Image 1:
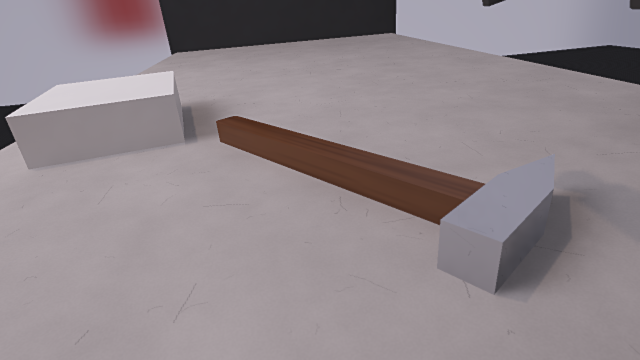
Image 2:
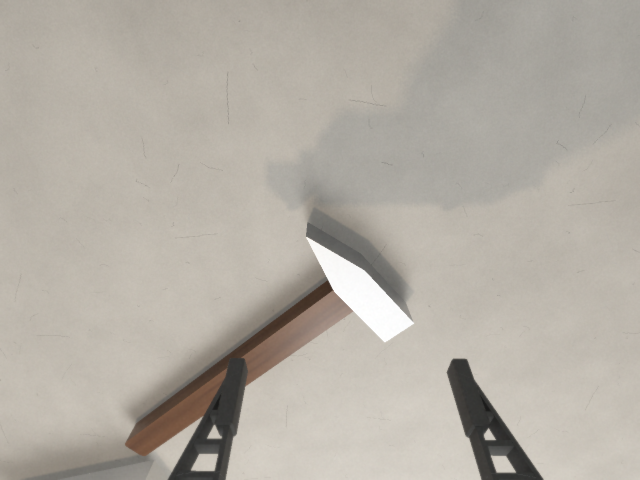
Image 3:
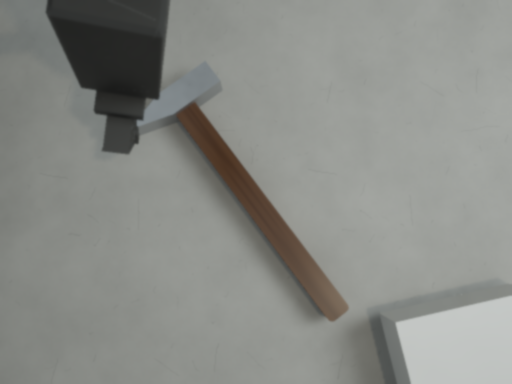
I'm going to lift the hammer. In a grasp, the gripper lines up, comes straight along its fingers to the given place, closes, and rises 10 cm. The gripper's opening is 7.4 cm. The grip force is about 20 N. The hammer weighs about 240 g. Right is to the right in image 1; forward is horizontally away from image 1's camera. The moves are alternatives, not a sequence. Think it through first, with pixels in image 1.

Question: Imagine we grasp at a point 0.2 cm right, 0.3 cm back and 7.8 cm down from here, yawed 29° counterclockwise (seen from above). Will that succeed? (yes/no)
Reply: Open fingertips: (453, 181) and (631, 253)
Their height above the table: 0.5 cm
Way in: clear.
The fingers overlap it by 1.7 cm from their tips.
Width at the pads: 2.0 cm
Once gripped, the pads press on it about 5° from head-on.
Weight: about 240 g
Center of mass: (468, 205)
The pads can hold that.
Answer: yes

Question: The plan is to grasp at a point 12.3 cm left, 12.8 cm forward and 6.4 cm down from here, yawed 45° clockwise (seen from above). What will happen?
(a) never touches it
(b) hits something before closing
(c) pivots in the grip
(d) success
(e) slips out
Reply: Open fingertips: (220, 126) and (299, 101)
Their height above the table: 2.0 cm
Way in: clear.
Between the pads: nothing. They close 0.4 cm short of it.
Answer: a

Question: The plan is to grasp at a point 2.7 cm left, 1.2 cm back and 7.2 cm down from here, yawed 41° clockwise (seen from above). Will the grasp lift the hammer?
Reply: Open fingertips: (423, 265) and (491, 177)
Their height above the table: 1.1 cm
Way in: clear.
The fingers overlap it by 0.9 cm from their tips.
Width at the pads: 4.4 cm
Once gripped, the pads press on it about 10° from head-on.
Weight: about 240 g
Center of mass: (468, 205)
The pads can hold that.
Answer: Yes.

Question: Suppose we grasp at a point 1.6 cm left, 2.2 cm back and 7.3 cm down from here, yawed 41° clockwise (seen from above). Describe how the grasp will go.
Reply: Open fingertips: (470, 289) and (528, 189)
Their height above the table: 1.0 cm
Way in: a finger hits the hammer at (523, 165).
Answer: A finger hits the hammer on the way in.

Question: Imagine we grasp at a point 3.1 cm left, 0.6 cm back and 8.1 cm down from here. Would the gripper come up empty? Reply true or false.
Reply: Open fingertips: (420, 186) and (488, 288)
Their height above the table: 0.2 cm
Way in: a finger hits the hammer at (404, 161).
Answer: true

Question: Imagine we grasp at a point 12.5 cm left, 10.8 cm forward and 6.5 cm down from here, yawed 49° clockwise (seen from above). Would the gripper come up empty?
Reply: Open fingertips: (207, 138) and (298, 110)
Their height above the table: 1.8 cm
Way in: clear.
Between the pads: nothing. They close 0.2 cm short of it.
Answer: Yes
